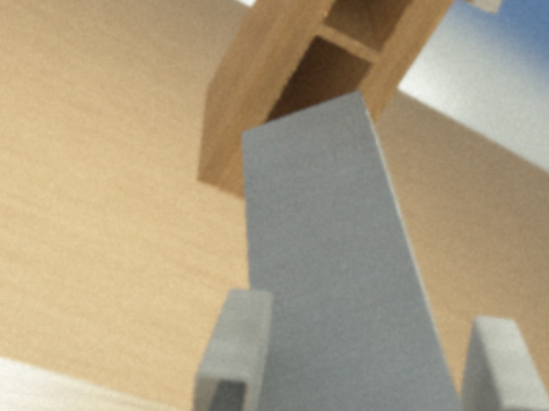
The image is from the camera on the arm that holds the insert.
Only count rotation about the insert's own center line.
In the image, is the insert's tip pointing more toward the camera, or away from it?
Away

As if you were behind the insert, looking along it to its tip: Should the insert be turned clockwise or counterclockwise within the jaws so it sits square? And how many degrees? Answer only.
Clockwise, 25°
